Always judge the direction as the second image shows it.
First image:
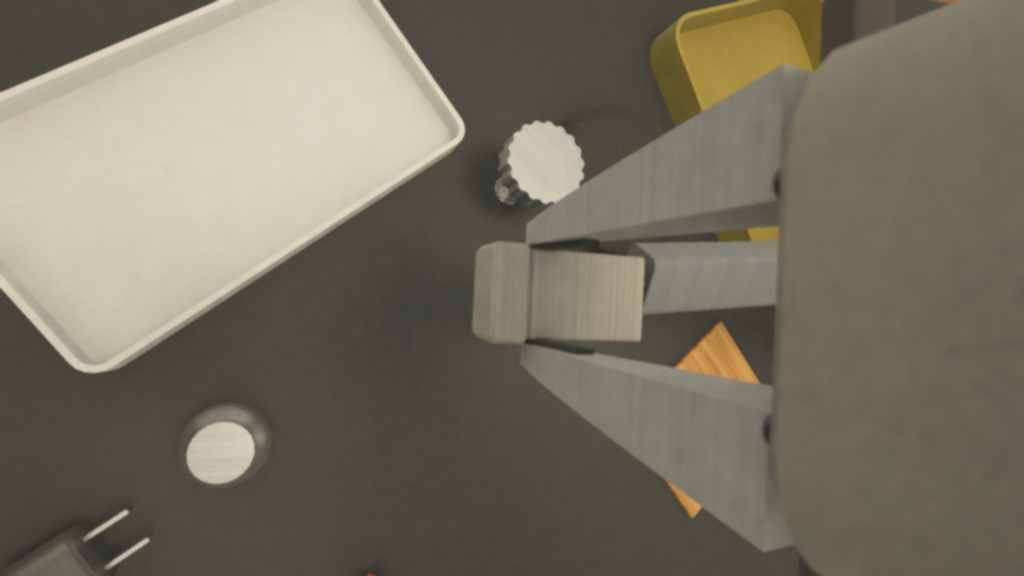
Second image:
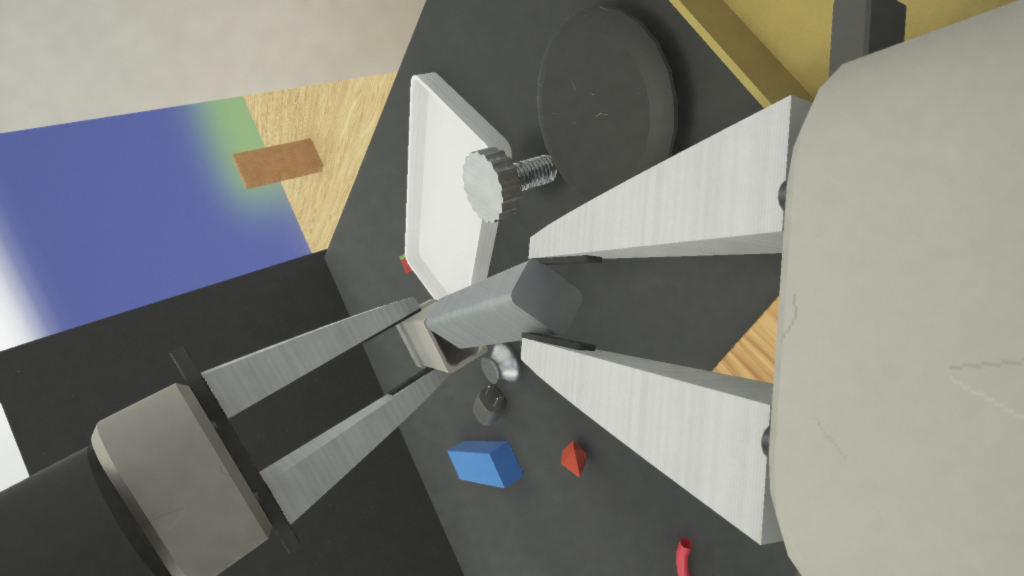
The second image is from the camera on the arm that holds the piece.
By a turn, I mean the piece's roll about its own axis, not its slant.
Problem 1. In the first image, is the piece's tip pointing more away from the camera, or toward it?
toward
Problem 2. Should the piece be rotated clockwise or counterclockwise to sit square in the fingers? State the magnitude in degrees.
29 degrees counterclockwise
